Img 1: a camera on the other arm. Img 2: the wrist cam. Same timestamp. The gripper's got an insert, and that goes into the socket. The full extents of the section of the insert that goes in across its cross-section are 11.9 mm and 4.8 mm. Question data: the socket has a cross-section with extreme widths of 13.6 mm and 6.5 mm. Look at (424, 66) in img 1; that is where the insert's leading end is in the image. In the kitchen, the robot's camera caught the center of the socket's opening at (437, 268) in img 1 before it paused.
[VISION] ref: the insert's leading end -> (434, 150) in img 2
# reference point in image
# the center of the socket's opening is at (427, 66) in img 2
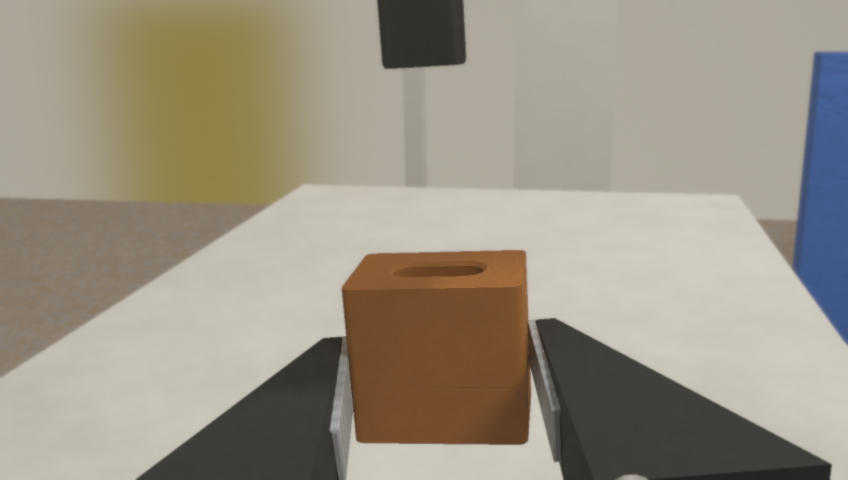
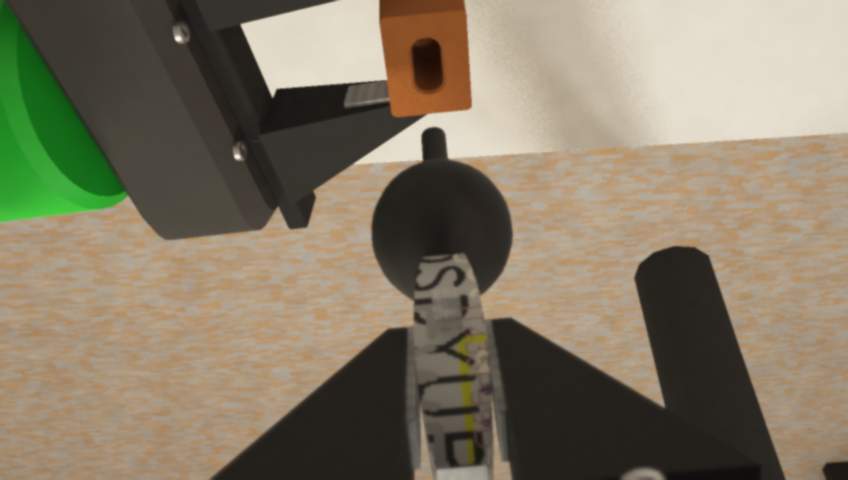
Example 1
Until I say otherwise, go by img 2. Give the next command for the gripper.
It's lined up and straight, so slide it straight in.

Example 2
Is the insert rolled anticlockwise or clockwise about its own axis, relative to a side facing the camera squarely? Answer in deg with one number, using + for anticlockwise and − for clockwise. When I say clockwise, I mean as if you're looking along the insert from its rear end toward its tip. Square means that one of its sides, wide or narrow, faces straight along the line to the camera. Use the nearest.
1
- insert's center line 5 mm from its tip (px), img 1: (422, 29)
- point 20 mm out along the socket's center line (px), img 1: (429, 135)
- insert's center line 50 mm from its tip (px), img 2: (452, 351)
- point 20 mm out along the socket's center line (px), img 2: (432, 120)
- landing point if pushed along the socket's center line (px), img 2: (427, 66)
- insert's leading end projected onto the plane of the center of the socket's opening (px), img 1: (437, 268)

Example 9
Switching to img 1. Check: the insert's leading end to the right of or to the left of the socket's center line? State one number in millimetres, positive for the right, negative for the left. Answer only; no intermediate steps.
0.0

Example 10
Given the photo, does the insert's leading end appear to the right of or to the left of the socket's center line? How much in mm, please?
0.0 mm
